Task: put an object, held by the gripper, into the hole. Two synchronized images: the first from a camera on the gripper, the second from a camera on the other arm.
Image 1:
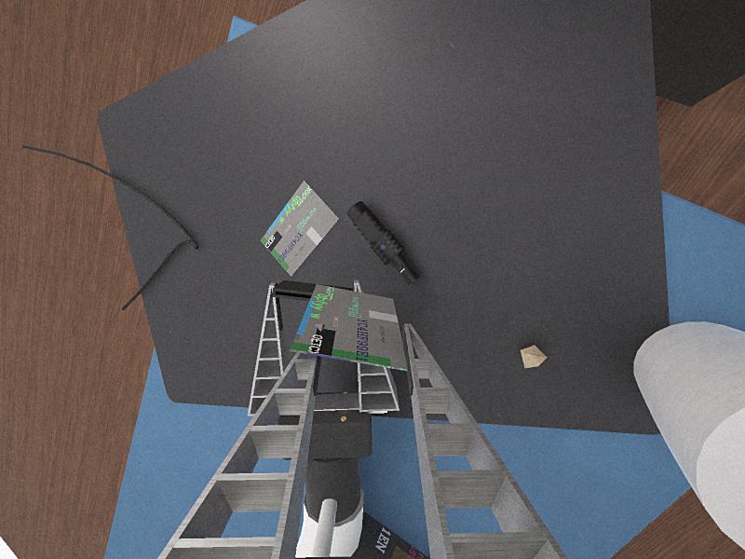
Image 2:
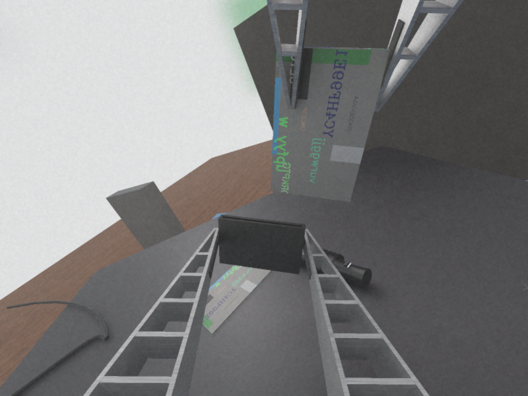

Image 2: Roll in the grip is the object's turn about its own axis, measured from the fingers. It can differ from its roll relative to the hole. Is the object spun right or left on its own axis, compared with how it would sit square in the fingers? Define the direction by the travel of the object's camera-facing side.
Left

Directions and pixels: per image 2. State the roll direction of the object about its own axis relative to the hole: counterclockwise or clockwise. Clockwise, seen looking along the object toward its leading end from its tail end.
Clockwise

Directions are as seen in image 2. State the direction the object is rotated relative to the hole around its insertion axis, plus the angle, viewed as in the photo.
clockwise, 4°

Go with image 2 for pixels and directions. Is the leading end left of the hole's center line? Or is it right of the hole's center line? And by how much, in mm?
Right, 30.6 mm

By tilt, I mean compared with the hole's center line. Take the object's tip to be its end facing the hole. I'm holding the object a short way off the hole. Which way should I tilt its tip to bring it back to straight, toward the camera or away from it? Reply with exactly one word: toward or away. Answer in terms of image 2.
toward

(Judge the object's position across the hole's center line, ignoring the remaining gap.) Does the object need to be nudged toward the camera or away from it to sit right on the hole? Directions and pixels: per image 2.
Toward it
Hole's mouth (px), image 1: [312, 297]
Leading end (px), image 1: [354, 292]
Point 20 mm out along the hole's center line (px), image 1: [309, 303]
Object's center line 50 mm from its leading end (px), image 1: [352, 324]
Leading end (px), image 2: [308, 196]
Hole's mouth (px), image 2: [261, 221]
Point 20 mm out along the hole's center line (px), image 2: [263, 194]
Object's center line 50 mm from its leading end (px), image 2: [320, 122]
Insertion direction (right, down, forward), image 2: [-0.05, 0.92, 0.39]
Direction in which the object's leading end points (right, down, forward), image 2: [-0.02, 0.84, 0.54]
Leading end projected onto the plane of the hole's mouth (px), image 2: [305, 219]
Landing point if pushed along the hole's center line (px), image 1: [355, 287]

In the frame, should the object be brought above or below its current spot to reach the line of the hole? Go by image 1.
Below
